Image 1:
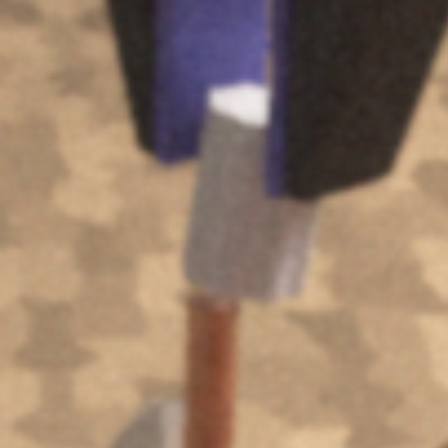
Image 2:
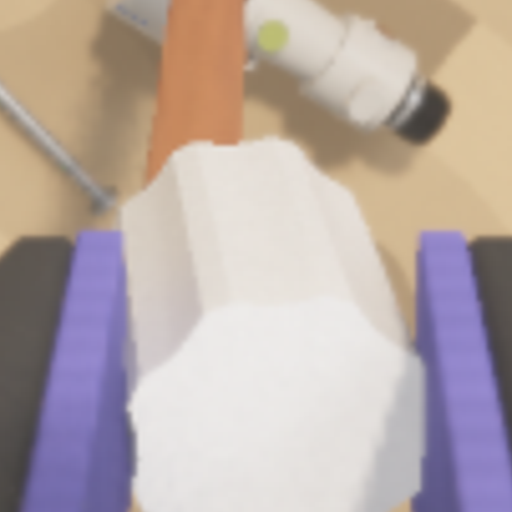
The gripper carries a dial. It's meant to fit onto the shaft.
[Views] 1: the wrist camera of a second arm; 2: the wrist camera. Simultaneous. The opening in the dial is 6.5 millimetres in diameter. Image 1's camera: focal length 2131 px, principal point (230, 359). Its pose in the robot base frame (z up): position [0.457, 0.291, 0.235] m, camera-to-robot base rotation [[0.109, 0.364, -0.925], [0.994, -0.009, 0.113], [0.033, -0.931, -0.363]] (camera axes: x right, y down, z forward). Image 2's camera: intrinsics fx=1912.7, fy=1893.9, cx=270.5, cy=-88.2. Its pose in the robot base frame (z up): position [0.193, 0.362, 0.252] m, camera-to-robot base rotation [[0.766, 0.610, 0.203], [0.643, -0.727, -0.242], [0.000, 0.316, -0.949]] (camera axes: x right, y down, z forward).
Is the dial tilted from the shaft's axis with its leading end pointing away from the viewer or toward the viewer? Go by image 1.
away
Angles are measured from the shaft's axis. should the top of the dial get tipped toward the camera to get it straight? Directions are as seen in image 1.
no
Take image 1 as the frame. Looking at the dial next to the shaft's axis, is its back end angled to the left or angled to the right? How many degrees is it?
8 deg right
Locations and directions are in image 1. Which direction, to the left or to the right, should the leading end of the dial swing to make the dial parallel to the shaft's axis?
right
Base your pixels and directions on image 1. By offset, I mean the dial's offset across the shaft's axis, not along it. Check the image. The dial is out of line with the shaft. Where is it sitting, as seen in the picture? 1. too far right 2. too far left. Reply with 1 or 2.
1
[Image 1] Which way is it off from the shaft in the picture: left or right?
Right
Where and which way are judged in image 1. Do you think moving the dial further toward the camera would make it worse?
Yes
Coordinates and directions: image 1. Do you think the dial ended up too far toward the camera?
Yes
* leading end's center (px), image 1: (241, 278)
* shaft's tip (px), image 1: (212, 294)
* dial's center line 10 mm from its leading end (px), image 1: (256, 197)
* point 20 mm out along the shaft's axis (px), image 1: (218, 127)
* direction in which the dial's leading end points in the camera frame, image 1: [-0.17, 0.91, 0.39]
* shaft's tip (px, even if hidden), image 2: (186, 256)
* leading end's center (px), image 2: (237, 252)
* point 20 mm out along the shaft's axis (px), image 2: (168, 453)
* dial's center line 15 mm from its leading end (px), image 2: (268, 377)
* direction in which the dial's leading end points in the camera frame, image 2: [-0.12, -0.25, 0.96]
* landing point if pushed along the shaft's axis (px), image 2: (237, 233)
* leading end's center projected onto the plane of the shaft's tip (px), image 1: (241, 298)
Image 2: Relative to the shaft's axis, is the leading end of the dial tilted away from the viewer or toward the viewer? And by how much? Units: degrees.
4 deg away
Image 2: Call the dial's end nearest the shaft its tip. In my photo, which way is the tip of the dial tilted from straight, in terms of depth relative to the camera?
Away from the camera
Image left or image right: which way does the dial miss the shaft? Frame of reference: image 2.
Image right
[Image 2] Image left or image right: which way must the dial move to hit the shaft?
Image left
